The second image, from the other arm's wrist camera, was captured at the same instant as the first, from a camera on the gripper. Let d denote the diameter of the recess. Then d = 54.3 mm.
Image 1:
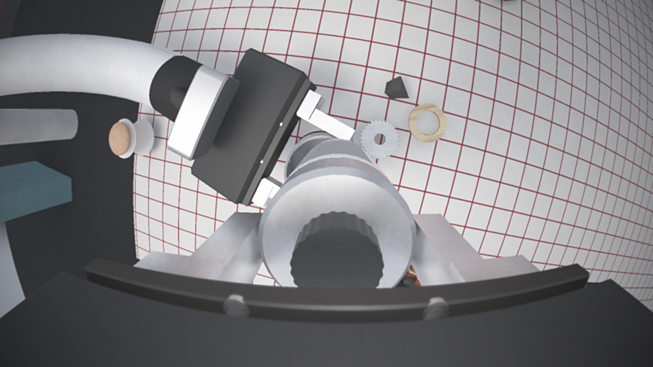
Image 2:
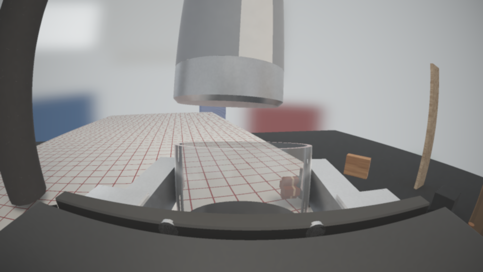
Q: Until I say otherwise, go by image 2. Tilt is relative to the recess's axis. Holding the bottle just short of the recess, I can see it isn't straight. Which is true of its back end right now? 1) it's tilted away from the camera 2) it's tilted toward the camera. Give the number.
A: 2
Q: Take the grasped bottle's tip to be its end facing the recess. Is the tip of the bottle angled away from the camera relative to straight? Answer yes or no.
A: yes
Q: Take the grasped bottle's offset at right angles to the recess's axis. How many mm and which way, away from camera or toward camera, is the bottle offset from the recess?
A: 7.6 mm away from the camera.
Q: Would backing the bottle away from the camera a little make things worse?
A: Yes
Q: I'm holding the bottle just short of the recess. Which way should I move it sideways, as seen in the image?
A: Right.
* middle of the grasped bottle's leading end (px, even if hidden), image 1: x=337, y=175
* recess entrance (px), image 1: x=322, y=174
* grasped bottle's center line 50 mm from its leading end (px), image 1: x=337, y=196
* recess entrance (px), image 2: x=243, y=144
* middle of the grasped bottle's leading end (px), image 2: x=228, y=104
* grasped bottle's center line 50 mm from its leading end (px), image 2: x=233, y=9
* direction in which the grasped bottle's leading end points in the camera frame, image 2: [-0.04, 0.99, 0.09]
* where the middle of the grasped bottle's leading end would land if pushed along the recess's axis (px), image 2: x=227, y=143
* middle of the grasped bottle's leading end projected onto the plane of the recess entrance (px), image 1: x=335, y=170
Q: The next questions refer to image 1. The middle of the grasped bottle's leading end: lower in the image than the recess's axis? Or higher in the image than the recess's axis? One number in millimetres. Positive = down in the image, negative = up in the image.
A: -2.9
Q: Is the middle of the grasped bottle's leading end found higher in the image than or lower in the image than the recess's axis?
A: higher
